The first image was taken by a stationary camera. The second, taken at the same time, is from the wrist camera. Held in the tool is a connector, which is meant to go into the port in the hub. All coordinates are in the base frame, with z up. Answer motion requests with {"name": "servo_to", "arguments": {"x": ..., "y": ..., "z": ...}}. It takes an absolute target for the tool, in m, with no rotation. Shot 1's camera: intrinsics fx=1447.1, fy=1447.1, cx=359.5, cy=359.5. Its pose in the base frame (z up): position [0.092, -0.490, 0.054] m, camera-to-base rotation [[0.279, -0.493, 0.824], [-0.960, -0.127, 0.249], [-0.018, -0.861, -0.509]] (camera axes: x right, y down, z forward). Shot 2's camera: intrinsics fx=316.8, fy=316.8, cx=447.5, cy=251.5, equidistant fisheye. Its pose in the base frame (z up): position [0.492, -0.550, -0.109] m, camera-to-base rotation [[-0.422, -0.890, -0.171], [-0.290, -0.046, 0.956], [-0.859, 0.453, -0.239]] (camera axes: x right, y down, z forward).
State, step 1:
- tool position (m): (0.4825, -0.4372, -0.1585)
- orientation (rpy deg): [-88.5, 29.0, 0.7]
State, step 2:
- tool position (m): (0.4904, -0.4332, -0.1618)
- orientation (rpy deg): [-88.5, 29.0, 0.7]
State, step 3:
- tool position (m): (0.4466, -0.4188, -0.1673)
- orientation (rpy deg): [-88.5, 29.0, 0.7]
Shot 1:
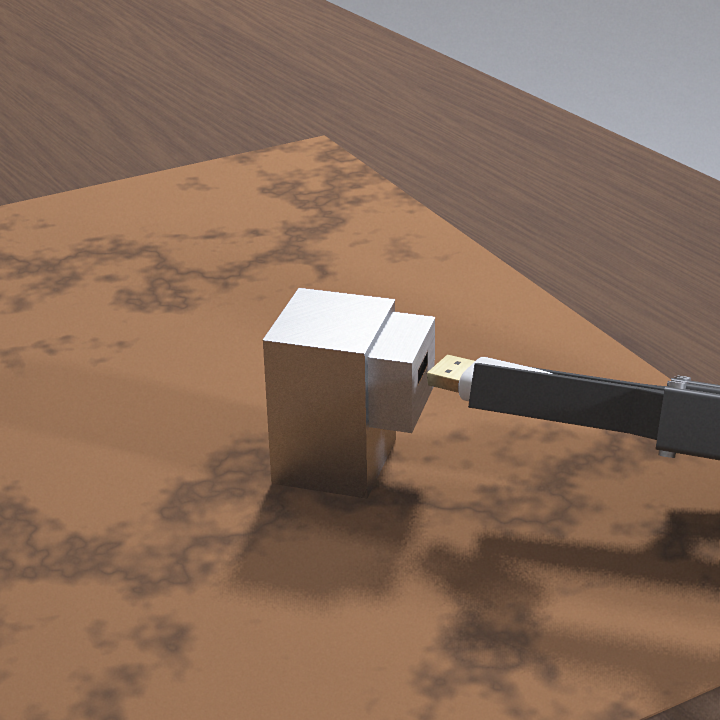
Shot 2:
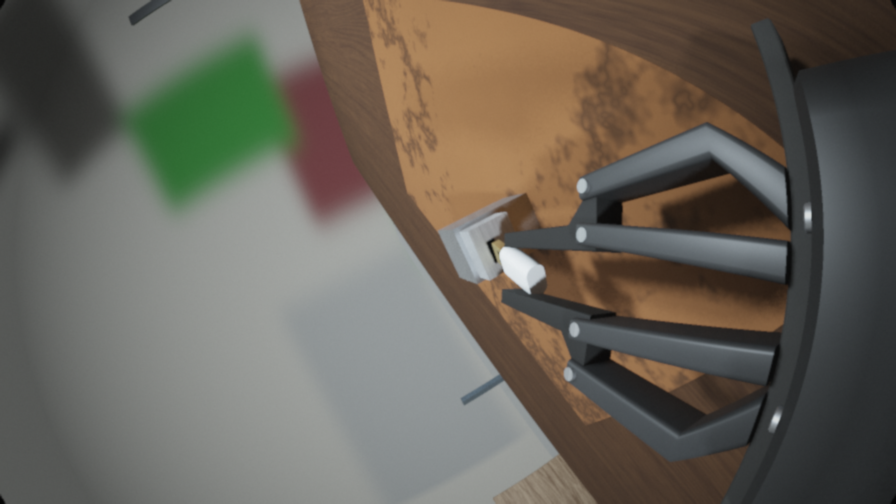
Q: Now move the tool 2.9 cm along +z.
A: {"name": "servo_to", "arguments": {"x": 0.4466, "y": -0.4188, "z": -0.1383}}
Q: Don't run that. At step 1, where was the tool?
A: (0.4825, -0.4372, -0.1585)
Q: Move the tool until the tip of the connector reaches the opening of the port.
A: {"name": "servo_to", "arguments": {"x": 0.4465, "y": -0.4143, "z": -0.1672}}
